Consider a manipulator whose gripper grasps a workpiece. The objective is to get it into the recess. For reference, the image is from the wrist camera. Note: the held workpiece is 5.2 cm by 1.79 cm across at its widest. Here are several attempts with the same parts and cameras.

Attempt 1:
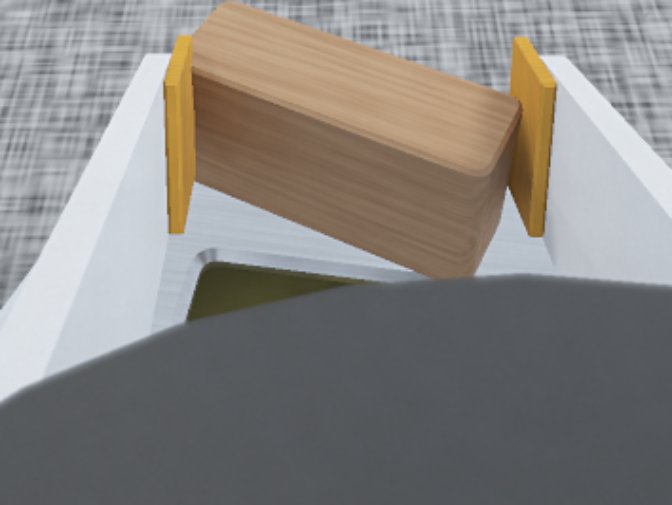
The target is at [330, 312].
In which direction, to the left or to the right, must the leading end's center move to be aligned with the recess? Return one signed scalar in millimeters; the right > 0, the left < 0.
-2.0
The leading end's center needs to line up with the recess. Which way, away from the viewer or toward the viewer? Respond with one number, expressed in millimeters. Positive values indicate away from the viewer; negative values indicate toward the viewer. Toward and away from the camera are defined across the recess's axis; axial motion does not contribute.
-2.0
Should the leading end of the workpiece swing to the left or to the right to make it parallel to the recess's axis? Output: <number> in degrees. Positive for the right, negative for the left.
3
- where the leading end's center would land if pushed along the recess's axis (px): [340, 302]

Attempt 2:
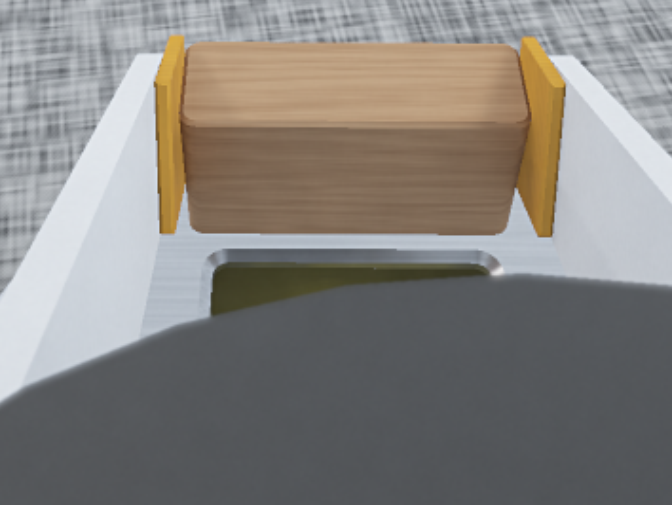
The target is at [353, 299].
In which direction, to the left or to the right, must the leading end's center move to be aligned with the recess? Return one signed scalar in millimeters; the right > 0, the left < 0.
2.4
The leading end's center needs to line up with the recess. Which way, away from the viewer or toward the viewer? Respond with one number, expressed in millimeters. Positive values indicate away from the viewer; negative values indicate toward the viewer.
-1.2
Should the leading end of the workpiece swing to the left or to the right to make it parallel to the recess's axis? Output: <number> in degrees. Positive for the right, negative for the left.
0
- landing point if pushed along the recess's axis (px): [341, 293]

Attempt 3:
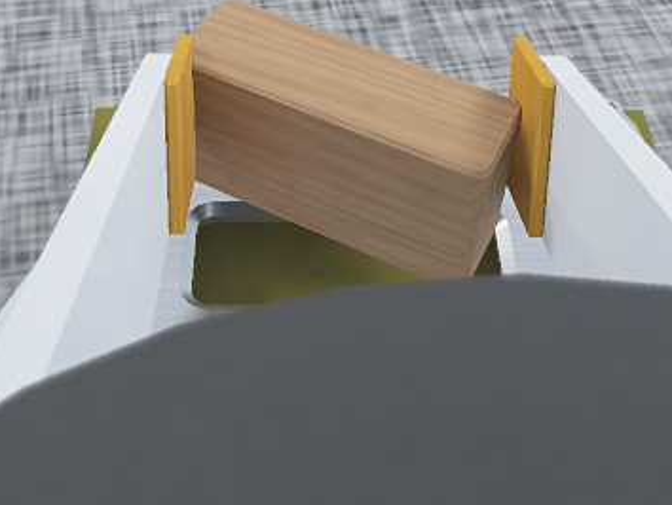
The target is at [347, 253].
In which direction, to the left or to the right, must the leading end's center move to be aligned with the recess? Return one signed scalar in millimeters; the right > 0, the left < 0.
2.4
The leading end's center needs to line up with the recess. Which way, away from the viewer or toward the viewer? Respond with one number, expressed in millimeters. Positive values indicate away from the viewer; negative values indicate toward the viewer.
-2.9
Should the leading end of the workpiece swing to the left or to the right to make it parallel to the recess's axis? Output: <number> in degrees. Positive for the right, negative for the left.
1
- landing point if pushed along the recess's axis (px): [334, 239]

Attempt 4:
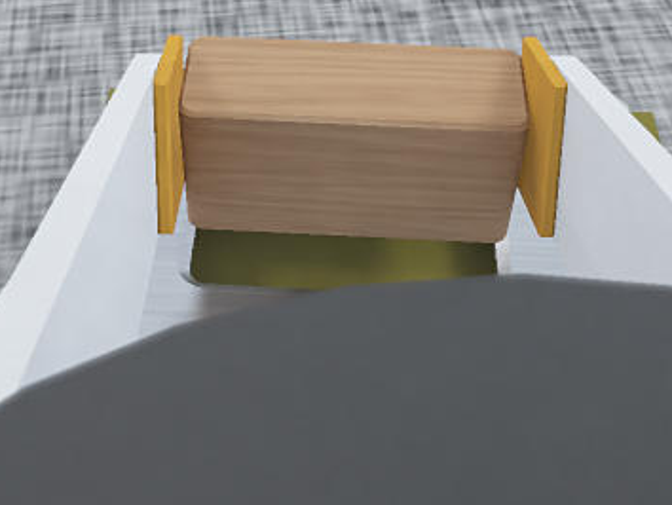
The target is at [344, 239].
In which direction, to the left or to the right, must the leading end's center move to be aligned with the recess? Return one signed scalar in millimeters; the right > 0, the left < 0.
0.0
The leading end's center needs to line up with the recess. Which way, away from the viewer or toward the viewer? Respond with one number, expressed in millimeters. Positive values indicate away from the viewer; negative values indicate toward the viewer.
0.0
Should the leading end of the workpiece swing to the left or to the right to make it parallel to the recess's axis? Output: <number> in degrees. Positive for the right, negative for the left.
0
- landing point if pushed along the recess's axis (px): [344, 239]

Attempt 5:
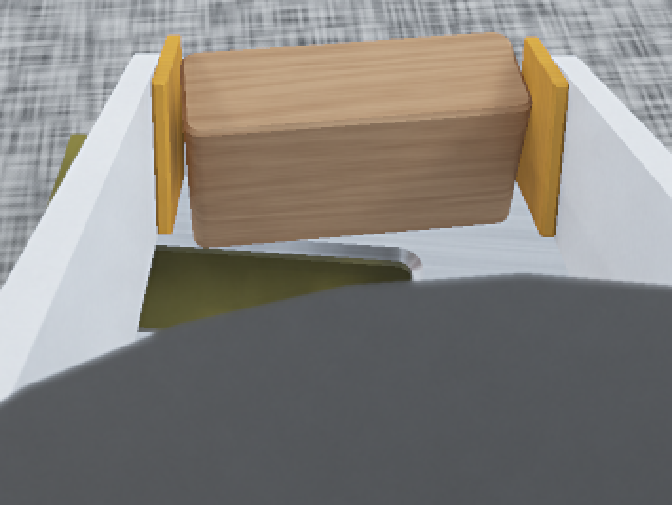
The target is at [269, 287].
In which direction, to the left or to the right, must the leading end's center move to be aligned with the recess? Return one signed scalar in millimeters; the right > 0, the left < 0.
-13.8
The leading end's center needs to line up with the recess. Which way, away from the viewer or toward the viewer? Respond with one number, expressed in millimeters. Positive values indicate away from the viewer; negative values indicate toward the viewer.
2.2
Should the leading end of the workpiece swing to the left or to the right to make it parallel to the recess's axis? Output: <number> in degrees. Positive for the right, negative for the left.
1
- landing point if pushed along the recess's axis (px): [344, 297]

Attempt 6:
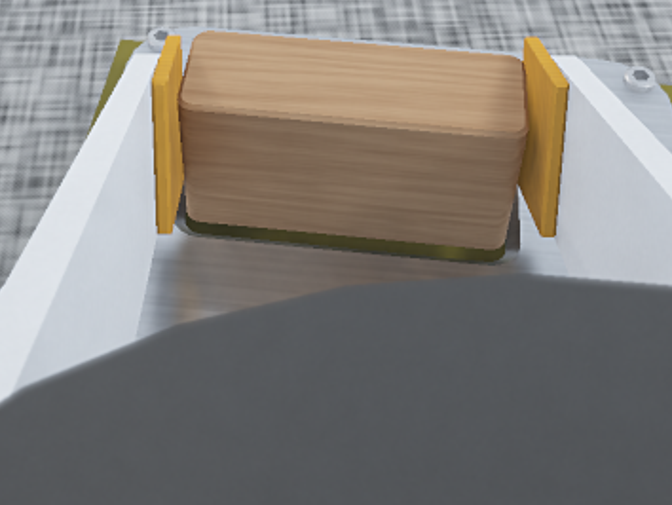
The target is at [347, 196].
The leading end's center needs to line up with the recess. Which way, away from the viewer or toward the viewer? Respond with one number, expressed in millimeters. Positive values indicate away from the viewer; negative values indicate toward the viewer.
0.1
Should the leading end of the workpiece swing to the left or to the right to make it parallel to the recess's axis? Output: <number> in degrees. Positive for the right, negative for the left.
0
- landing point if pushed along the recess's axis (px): [347, 196]

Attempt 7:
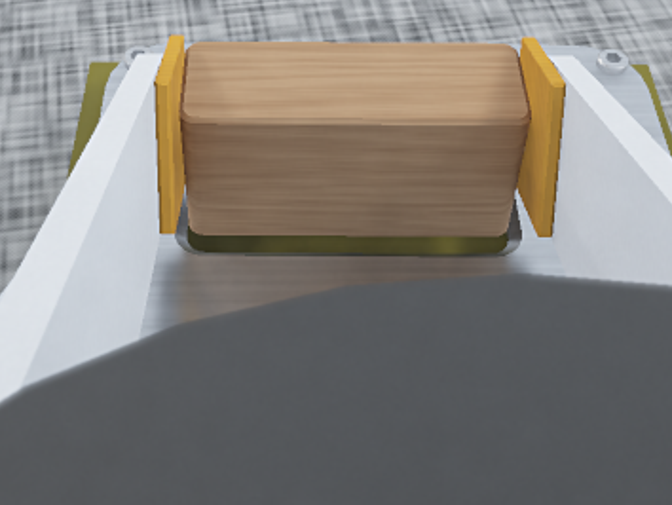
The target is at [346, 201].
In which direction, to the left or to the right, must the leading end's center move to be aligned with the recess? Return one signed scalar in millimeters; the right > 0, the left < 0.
0.0
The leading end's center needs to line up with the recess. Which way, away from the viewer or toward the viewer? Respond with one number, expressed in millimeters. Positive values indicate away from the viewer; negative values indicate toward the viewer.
0.0
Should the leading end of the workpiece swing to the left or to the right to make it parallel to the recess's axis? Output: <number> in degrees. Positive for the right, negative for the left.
0
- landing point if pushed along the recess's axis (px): [346, 201]

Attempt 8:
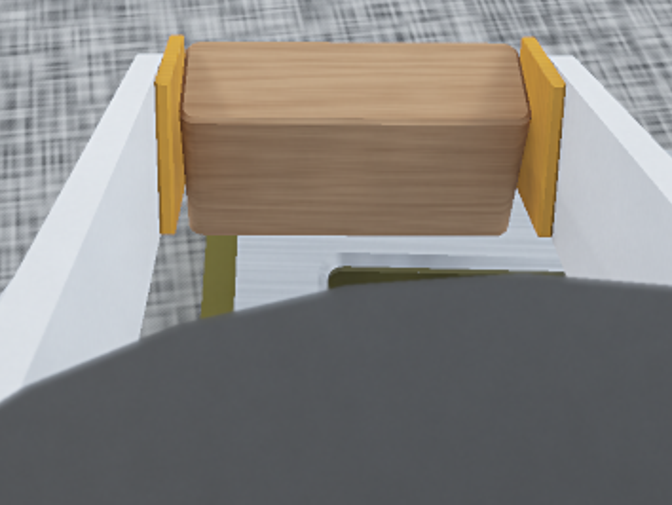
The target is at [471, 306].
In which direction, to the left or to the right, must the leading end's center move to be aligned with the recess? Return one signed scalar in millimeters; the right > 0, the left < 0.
25.0
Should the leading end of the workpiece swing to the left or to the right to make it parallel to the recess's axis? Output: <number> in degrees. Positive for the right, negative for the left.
-2
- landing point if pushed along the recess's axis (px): [335, 295]
